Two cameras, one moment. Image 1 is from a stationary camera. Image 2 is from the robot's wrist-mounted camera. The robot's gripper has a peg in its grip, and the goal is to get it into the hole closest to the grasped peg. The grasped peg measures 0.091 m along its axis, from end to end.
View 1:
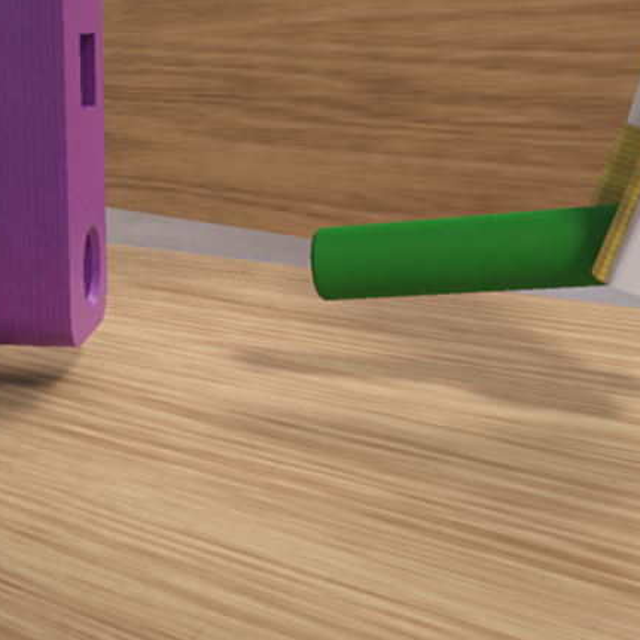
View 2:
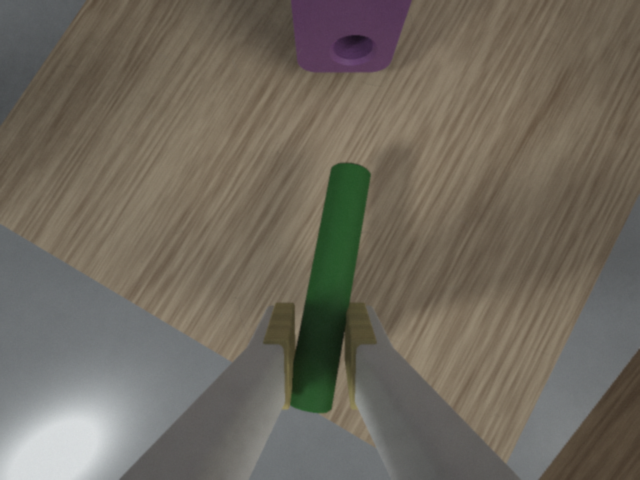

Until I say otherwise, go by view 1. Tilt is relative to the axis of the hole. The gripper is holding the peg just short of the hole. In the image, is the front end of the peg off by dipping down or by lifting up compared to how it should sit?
down
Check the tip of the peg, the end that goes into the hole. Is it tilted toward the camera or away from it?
Away from it
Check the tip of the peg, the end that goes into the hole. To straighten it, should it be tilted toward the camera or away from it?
Toward the camera
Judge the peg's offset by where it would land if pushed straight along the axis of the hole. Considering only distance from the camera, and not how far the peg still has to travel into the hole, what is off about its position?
It is too close to the camera
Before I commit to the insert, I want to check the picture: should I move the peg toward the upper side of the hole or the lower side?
Move it toward the lower side in the picture.
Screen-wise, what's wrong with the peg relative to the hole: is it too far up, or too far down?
It's too far up on the screen.
